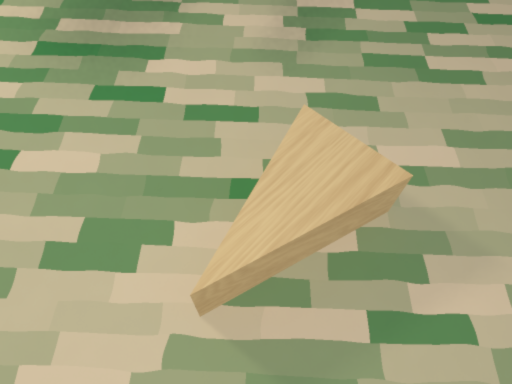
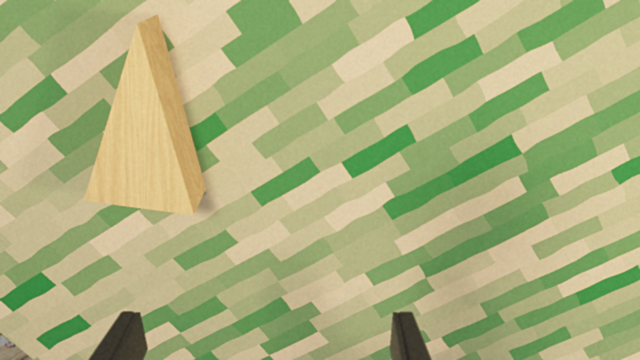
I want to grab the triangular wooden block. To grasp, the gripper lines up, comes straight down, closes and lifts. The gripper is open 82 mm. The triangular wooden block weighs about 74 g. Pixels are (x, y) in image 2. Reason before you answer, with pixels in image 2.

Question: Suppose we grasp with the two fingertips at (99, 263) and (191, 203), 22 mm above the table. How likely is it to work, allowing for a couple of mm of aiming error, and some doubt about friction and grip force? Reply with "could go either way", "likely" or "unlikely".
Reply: Way in: a finger hits the triangular wooden block at (179, 202).
Answer: unlikely
